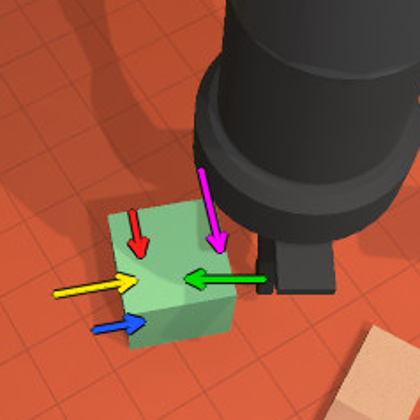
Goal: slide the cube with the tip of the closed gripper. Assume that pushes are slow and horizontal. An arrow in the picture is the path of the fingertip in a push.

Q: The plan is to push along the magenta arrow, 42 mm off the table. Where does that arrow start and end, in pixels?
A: From [201, 170] to [220, 249]

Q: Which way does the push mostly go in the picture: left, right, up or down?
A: down

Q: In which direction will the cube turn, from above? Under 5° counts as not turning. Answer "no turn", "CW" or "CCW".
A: CW
